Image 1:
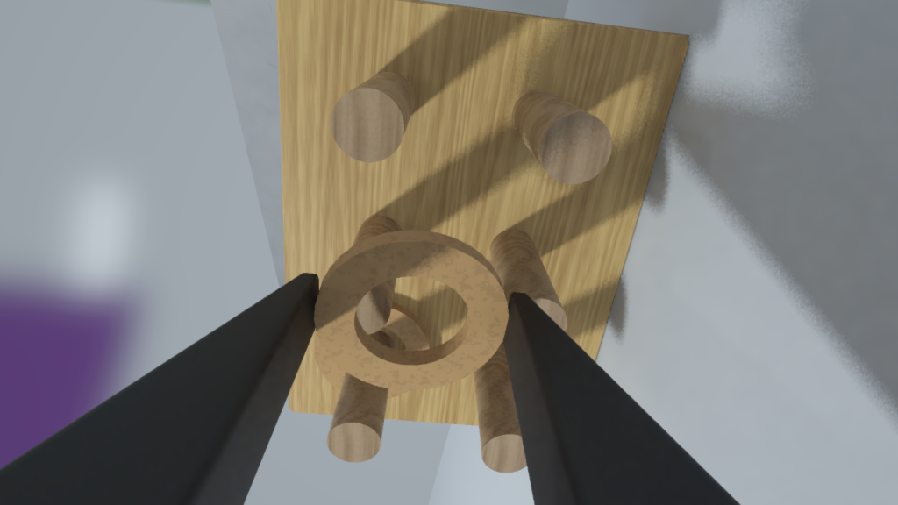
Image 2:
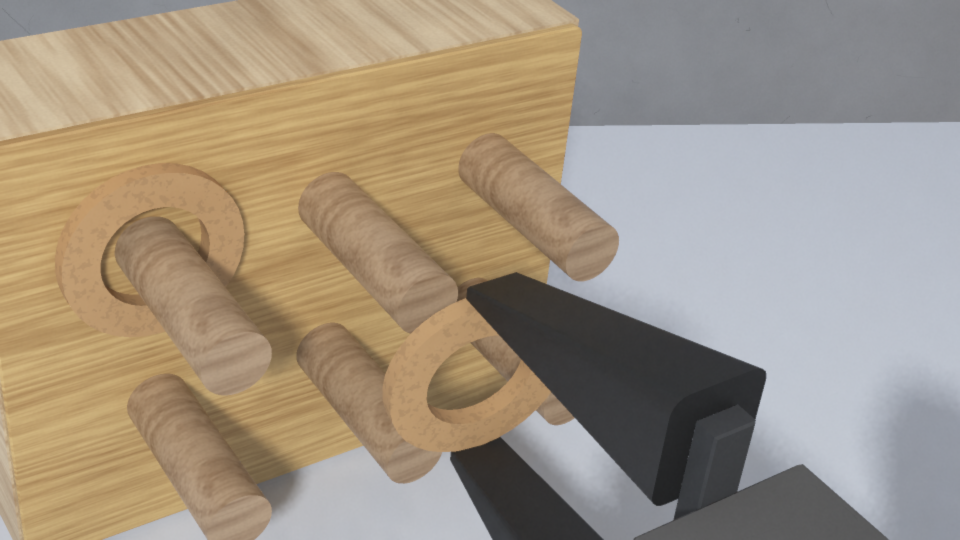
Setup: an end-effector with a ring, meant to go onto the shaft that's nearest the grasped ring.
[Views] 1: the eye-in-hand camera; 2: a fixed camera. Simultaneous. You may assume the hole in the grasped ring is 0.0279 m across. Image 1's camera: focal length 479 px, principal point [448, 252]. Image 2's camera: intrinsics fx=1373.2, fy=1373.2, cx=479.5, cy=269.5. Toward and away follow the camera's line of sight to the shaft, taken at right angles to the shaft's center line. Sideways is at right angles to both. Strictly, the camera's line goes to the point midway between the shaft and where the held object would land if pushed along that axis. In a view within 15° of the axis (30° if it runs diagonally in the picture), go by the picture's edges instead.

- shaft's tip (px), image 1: [359, 309]
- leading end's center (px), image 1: [412, 310]
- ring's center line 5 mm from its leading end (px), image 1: [412, 323]
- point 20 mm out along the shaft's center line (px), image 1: [346, 353]
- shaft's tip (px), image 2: [427, 304]
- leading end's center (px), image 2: [471, 366]
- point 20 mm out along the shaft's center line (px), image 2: [473, 351]
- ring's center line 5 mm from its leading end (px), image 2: [479, 380]
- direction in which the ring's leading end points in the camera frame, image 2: [-0.42, -0.60, 0.68]
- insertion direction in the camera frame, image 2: [-0.54, -0.52, 0.66]
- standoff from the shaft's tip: 9.9 mm
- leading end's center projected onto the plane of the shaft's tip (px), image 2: [449, 343]
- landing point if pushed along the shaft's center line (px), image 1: [414, 290]

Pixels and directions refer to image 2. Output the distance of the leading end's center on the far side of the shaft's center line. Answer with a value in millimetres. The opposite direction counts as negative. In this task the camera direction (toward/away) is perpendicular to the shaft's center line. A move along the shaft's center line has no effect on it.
+15.9

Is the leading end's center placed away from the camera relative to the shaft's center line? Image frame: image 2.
yes

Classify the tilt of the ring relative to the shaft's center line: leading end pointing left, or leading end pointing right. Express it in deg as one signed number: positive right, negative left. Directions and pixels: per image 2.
+8

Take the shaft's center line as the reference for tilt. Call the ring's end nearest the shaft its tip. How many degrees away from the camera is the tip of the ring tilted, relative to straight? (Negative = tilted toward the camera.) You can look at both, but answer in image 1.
-7°

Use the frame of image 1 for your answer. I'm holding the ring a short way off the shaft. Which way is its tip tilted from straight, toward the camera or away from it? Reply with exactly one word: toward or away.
toward
